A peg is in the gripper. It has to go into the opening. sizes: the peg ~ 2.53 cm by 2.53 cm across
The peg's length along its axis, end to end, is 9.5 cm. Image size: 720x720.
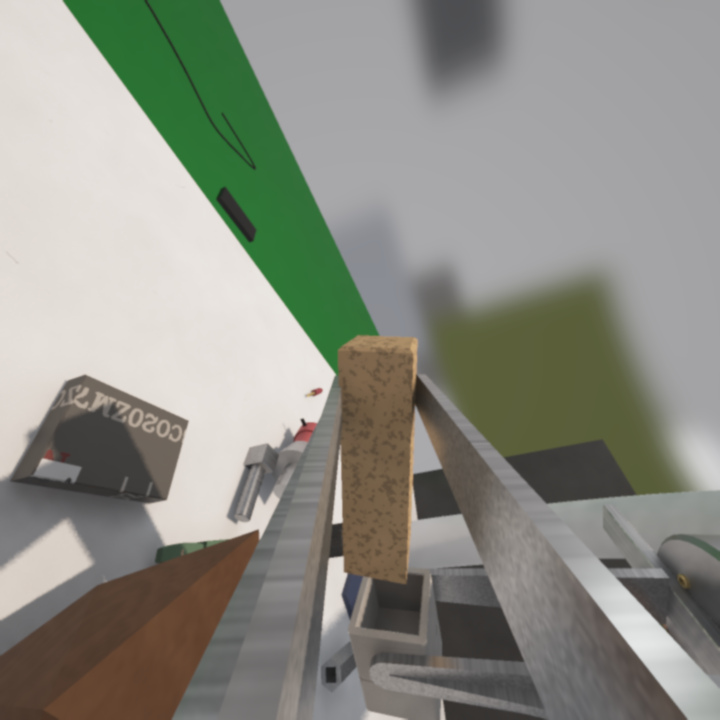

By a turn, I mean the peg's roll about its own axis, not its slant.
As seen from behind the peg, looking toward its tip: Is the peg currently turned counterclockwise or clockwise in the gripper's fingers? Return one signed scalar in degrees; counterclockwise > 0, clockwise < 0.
-14
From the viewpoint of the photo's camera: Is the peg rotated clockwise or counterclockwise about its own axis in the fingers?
clockwise
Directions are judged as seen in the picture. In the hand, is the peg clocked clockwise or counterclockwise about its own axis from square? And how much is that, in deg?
clockwise, 14°
